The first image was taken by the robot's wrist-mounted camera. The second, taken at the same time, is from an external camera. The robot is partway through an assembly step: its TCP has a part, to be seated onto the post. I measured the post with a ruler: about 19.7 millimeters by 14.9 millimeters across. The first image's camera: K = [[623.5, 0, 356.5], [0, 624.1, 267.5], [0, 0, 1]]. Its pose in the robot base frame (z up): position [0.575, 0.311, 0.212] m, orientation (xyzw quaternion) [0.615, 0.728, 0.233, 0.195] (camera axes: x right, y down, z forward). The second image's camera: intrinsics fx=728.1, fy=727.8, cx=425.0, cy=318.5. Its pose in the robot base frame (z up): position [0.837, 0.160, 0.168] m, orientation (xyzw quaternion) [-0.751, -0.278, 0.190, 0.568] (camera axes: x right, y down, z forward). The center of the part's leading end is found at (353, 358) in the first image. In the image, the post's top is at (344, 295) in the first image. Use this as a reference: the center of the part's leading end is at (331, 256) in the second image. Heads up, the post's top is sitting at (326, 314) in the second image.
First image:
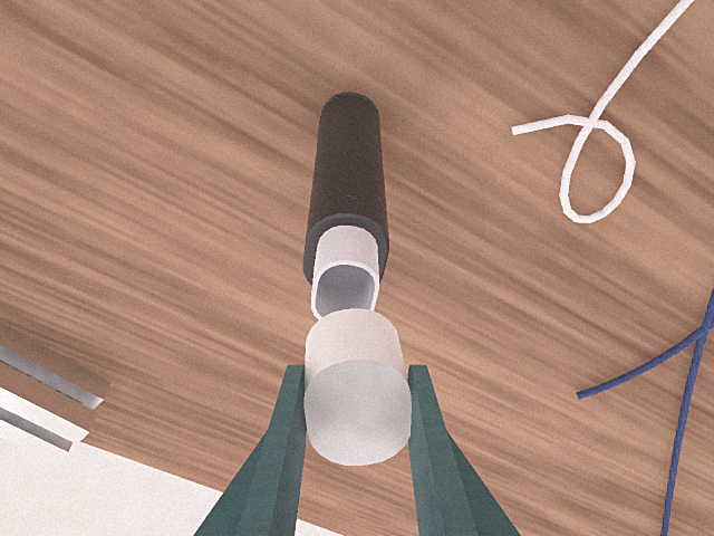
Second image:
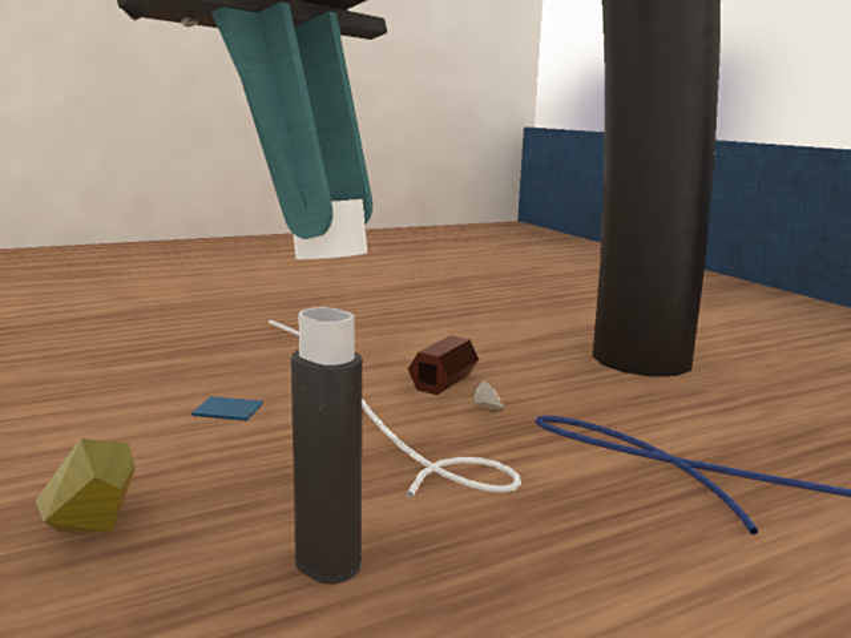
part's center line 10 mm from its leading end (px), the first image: (356, 388)
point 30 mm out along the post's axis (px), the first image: (342, 391)
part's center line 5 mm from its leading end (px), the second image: (330, 241)
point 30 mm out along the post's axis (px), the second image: (325, 227)
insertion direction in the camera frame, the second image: [-0.03, 0.96, 0.28]
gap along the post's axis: 20.0 mm
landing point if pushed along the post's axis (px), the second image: (332, 313)
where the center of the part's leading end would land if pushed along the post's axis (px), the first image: (353, 298)

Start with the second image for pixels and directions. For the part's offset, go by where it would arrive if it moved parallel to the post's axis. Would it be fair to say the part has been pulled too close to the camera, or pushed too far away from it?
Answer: pushed

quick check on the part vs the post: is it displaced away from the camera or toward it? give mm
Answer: away from the camera, 1.2 mm

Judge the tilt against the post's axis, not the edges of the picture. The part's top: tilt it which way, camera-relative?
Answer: Toward the camera.

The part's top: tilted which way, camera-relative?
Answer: Away from the camera.

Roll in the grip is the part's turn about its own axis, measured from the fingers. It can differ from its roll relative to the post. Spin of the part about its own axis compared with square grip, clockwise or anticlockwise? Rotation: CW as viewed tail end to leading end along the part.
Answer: anticlockwise

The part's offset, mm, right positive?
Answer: 1.9 mm

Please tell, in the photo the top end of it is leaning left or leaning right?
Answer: left

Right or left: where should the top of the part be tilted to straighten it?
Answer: right

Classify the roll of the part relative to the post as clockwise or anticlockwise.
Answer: anticlockwise
